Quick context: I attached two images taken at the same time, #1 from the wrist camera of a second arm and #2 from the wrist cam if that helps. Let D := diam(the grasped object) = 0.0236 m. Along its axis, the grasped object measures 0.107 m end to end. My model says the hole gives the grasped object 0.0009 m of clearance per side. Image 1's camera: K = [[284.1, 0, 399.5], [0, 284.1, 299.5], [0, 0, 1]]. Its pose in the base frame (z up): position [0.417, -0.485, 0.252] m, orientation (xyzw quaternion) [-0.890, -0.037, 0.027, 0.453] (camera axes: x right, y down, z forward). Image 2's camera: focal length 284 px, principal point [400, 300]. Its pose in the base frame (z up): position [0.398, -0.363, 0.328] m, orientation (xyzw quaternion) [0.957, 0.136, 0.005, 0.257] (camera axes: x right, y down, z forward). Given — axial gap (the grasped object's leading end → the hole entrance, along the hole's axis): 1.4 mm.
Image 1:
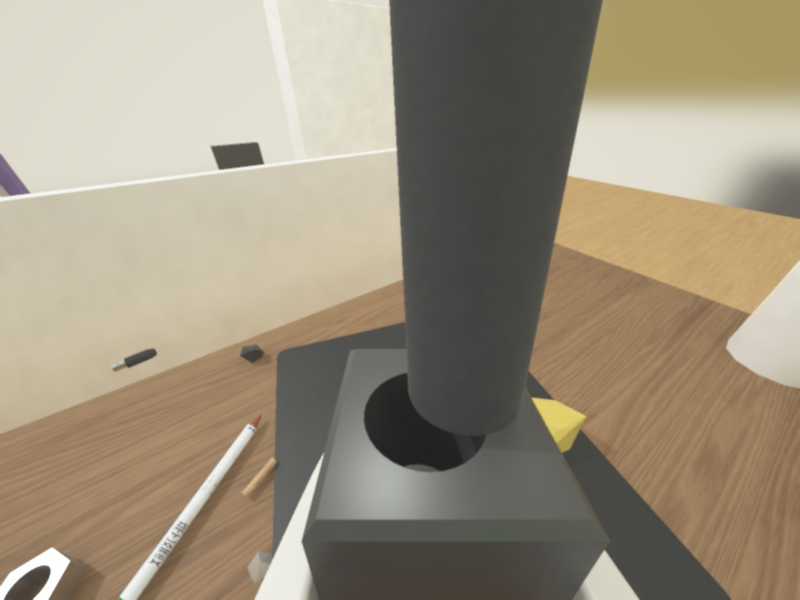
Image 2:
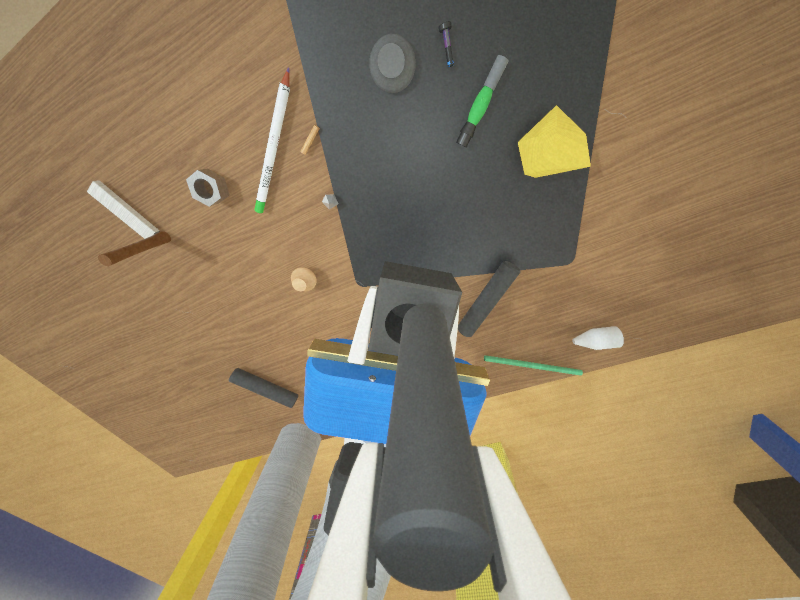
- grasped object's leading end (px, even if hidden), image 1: [462, 393]
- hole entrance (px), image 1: [424, 412]
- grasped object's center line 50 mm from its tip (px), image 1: [480, 126]
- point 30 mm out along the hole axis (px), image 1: [431, 279]
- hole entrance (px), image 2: [407, 324]
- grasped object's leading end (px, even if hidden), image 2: [424, 322]
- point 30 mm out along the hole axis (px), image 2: [408, 353]
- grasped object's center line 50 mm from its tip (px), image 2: [426, 378]
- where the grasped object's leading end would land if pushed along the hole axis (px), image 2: [424, 321]
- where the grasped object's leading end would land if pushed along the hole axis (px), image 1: [462, 398]
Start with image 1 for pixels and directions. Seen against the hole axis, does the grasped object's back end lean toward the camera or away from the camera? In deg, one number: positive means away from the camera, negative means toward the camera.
-1
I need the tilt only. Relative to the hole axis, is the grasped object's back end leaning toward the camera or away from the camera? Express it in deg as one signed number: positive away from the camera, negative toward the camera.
-1
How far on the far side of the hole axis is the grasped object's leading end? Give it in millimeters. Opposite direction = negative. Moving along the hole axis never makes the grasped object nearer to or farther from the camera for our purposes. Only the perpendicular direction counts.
5.4
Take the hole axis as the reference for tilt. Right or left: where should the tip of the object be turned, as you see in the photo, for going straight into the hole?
left
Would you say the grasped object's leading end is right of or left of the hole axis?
right
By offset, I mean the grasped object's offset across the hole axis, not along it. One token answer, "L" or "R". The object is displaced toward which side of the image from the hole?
R
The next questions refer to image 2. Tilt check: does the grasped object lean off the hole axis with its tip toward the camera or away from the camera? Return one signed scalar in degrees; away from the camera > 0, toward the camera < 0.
0
